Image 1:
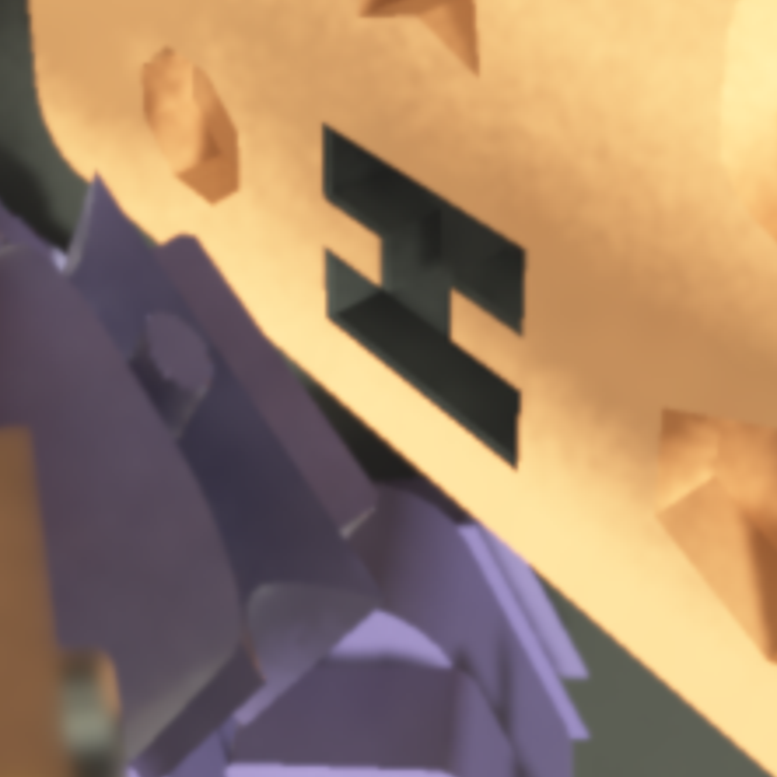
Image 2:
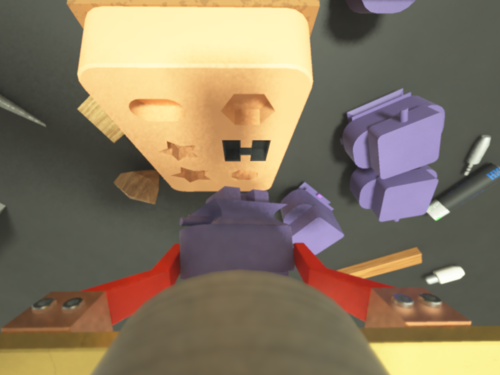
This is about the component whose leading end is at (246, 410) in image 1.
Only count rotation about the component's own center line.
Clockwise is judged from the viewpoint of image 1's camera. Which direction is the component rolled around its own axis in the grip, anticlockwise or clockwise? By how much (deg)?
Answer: Clockwise, 28 degrees
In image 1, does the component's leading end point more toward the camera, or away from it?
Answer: Away
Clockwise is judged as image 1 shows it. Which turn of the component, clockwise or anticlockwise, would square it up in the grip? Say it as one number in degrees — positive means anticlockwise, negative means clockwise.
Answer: 28
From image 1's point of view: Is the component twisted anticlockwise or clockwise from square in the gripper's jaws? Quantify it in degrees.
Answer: Clockwise, 28 degrees
